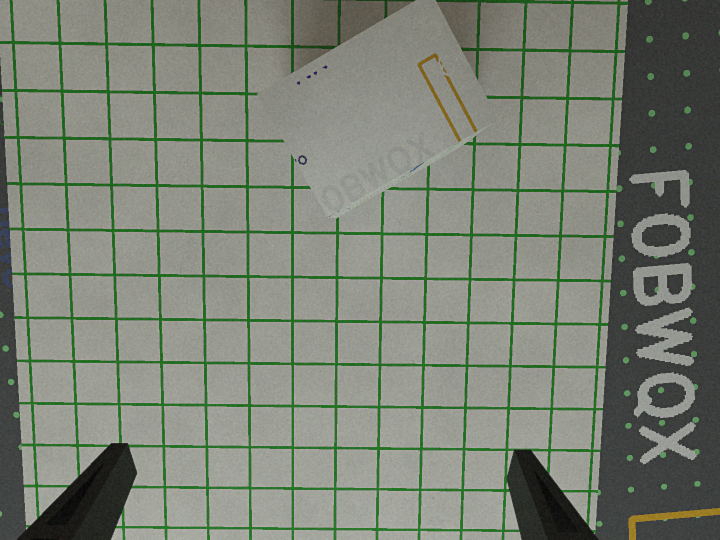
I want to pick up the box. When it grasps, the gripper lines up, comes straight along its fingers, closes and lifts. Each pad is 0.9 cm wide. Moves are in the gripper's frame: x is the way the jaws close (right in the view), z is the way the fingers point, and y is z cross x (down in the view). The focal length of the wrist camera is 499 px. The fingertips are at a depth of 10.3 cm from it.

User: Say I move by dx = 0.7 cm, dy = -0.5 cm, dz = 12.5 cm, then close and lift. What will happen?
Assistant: It slips out as the fingers close.

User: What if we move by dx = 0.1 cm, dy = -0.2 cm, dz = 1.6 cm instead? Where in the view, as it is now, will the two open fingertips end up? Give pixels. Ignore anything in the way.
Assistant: (162, 396) and (498, 401)

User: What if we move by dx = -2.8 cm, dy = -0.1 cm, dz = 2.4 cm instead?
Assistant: (56, 373) and (371, 378)

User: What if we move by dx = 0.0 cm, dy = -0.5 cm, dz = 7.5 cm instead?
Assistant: (219, 260) and (454, 264)

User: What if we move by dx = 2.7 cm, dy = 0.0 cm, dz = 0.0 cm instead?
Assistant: (265, 460) and (641, 466)

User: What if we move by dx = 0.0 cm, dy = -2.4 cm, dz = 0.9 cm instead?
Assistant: (125, 339) and (519, 346)
